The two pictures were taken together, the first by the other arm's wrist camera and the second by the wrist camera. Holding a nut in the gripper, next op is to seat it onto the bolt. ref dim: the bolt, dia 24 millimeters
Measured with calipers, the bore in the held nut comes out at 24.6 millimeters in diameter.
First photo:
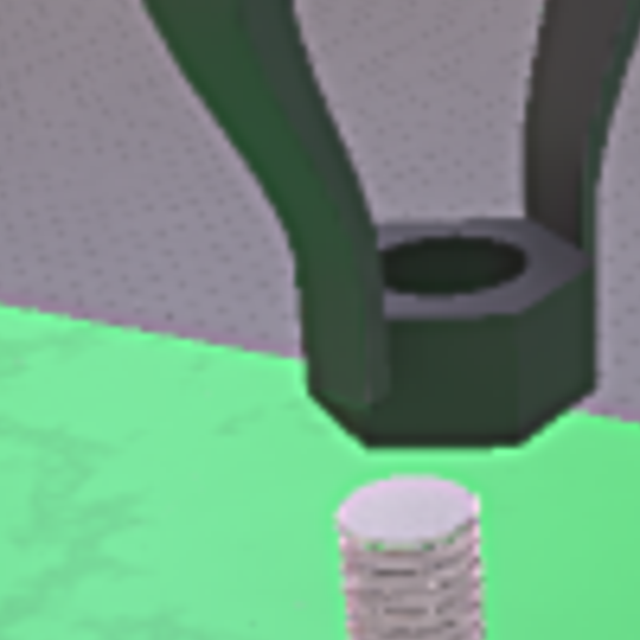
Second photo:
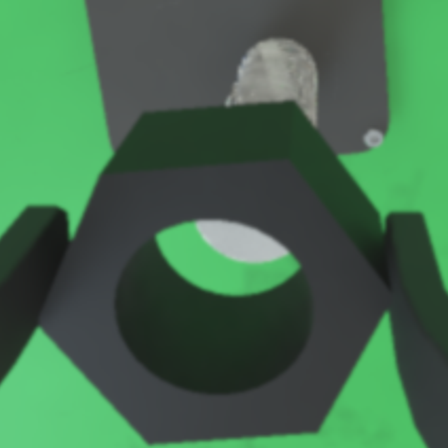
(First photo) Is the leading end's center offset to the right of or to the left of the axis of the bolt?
Right
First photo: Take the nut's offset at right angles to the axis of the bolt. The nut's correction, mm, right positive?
-8 mm
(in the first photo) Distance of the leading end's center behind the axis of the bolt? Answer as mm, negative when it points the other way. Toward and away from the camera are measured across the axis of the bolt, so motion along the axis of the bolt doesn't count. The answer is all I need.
-6
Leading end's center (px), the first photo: (451, 393)
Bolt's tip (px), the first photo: (407, 507)
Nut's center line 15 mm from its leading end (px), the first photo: (446, 299)
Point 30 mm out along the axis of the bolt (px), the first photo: (396, 333)
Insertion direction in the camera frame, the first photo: [0.06, 0.83, 0.55]
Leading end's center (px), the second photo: (234, 224)
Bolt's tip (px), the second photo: (252, 209)
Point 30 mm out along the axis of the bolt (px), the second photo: (232, 314)
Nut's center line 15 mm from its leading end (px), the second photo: (220, 284)
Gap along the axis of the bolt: 22 mm
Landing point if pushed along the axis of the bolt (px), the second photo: (249, 160)
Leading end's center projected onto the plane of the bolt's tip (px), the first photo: (457, 523)
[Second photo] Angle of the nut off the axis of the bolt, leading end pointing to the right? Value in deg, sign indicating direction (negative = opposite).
0
